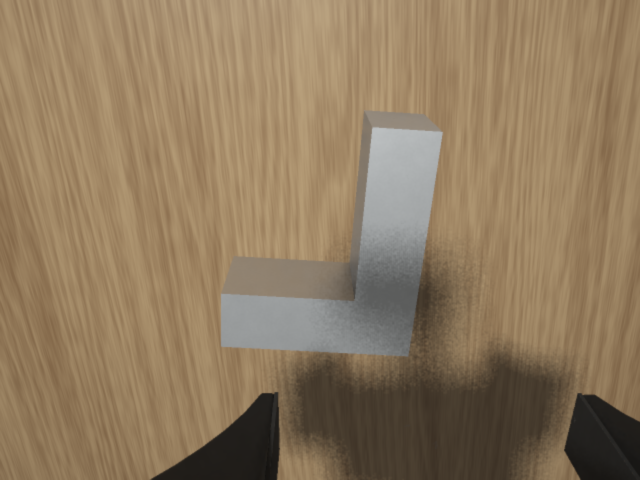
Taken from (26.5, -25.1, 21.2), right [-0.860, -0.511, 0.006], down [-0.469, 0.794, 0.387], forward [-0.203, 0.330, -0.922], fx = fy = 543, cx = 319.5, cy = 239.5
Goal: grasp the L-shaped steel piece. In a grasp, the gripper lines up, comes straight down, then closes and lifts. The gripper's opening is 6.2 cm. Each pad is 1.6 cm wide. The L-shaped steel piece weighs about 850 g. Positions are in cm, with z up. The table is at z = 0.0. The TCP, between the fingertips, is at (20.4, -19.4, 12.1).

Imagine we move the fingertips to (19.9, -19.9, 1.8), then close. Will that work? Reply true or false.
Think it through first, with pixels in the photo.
Open fingertips: (313, 230) and (473, 231)
Their height above the table: 1.8 cm
Way in: clear.
The fingers overlap it by 1.6 cm from their tips.
Width at the pads: 2.3 cm
Once gripped, the pads press on it head-on.
Weight: about 850 g
Center of mass: (349, 259), 1.9 cm horizontally from the middle of where it's gripped
The pads can hold that.
Answer: true

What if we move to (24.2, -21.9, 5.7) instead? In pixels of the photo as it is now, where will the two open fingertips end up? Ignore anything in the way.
(222, 156) and (434, 158)

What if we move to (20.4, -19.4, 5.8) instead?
(291, 284) and (485, 285)

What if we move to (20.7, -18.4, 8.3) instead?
(261, 346) and (481, 347)

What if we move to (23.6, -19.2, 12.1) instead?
(136, 364) and (443, 366)

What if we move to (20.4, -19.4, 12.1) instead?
(279, 419) and (569, 420)
